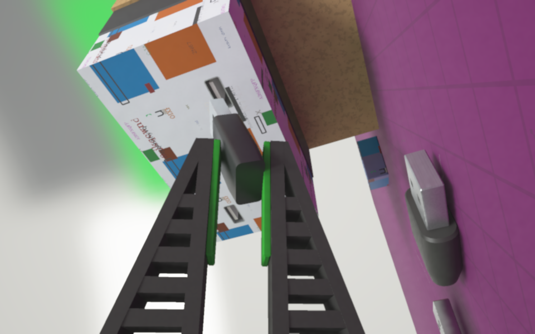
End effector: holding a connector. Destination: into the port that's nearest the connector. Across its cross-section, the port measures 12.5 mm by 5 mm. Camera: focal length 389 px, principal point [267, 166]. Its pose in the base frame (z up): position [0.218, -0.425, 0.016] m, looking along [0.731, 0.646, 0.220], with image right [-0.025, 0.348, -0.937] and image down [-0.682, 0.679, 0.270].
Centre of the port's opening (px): [219, 93]
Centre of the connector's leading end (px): [216, 115]
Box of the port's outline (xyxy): [204, 76, 232, 110]
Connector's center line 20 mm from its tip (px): [233, 149]
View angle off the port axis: 32.8°
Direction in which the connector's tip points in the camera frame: [-0.33, -0.57, 0.75]
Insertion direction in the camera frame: [-0.03, -0.68, 0.73]
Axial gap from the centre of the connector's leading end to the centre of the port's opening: 16 mm
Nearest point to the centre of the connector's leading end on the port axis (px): [215, 121]
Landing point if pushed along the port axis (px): [219, 88]

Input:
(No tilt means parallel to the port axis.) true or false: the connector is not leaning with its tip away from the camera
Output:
false

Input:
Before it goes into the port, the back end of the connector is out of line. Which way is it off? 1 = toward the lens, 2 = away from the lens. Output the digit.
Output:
1

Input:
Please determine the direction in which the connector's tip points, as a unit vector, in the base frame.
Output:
[0.95, -0.02, 0.32]

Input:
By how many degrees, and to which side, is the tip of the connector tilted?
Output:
16.6° to the left

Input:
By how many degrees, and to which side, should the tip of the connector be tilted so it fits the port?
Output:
16.6° to the right

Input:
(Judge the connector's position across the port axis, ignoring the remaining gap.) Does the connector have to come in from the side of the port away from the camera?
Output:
No

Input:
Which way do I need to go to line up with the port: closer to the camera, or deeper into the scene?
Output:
Deeper into the scene.

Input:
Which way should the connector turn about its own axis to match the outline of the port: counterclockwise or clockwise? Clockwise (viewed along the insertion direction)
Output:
Counterclockwise

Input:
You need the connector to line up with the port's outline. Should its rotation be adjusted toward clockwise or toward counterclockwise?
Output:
It should be adjusted toward counterclockwise.

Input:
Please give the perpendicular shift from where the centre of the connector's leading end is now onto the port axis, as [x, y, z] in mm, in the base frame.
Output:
[0.0, 1.7, 1.1]

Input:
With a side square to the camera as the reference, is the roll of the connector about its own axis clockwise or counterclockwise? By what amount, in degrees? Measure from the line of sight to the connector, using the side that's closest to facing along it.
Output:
21.6° clockwise
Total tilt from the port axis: 18.9°
